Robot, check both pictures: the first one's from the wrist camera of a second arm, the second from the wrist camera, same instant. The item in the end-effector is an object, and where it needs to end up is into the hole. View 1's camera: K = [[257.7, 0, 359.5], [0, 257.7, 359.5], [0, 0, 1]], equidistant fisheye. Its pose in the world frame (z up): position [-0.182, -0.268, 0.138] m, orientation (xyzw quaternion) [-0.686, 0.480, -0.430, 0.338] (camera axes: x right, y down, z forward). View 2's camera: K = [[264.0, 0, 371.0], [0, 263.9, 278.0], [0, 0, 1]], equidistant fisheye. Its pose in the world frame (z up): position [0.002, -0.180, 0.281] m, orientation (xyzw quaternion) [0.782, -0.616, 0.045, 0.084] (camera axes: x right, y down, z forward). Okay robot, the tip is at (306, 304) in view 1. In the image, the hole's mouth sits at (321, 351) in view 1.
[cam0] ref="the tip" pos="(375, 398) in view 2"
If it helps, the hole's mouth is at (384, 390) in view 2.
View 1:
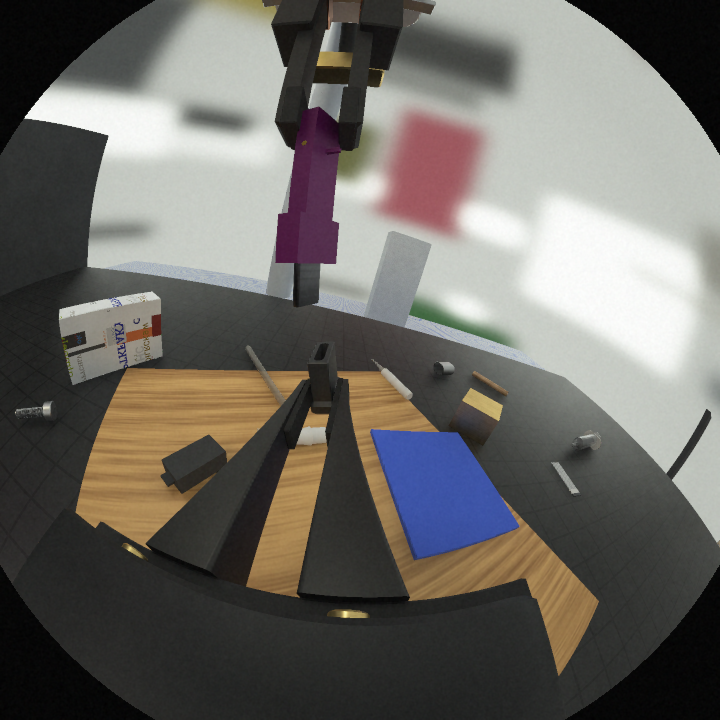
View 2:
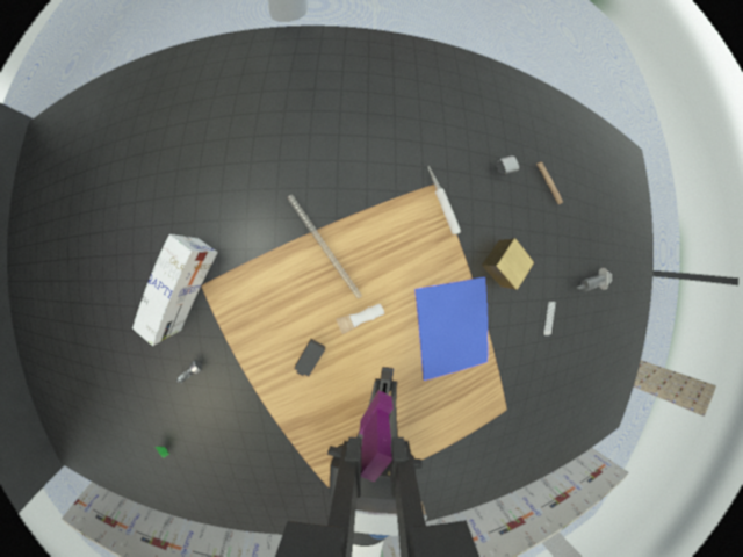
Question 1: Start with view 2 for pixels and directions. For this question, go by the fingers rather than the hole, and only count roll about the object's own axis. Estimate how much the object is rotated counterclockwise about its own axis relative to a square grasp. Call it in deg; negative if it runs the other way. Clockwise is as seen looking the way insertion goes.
-28
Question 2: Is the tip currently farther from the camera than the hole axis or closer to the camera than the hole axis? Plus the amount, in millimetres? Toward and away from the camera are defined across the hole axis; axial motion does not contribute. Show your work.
View 2: tip at (375, 398), hole at (384, 390)
View 1: tip at (306, 304), hole at (321, 351)
Let g be the gap along the axis, d the offset away from view 2's camera, and s the offset to the right in view 2
s ≈ -5.2 mm
In view 2 it looks 6.5 mm out along the axis: 0.5 g + 0.87 d + 0.02 s = 6.5
In view 1 it looks 18.8 mm out along the axis: 0.91 g - 0.39 d - 0.11 s = 18.8
Solving: g = 18.7 mm, d = -3.1 mm
So: 3.1 mm closer
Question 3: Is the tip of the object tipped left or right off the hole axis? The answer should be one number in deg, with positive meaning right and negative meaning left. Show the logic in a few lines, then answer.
Tip at (375, 398)
50 mm back along its center line: (375, 435)
If it were straight, that would be at (364, 440)
The difference has a component of 9.7 px right
At about 1.77 px/mm, that's 9.7 / 1.77 = 5.5 mm
Its back end leans asin(5.5 / 50) = 6° that way, so its tip points left
So: -6
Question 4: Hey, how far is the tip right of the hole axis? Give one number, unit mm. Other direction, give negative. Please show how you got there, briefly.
Tip at (375, 398), hole at (384, 390)
Gap along the axis ≈ 18.6 mm
Pushed straight in, it lands at (378, 386)
Its miss has a component of 6.5 px left
Scale that way ≈ 1.25 px/mm
Offset = 6.5 / 1.25 = 5.2 mm
So: -5.2
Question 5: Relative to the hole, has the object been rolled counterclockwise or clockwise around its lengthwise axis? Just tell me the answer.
clockwise
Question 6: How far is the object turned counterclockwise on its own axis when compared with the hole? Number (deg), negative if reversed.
-22
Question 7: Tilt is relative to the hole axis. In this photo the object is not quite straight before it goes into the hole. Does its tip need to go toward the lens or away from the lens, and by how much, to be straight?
Toward the lens, 6°
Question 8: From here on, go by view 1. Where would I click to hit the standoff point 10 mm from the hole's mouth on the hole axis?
(319, 327)
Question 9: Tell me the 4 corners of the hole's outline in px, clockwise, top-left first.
(320, 343), (329, 343), (323, 360), (313, 360)
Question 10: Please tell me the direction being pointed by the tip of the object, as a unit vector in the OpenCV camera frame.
[-0.08, 0.93, 0.36]
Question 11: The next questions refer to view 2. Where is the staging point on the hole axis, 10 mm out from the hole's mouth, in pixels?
(382, 397)
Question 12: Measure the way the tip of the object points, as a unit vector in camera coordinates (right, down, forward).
[0.01, -0.01, 1.00]
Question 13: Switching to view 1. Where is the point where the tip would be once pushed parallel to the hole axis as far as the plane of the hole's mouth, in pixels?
(311, 348)
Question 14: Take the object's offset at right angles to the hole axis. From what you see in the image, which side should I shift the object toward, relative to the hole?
The right
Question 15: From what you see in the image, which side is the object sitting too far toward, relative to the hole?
The left
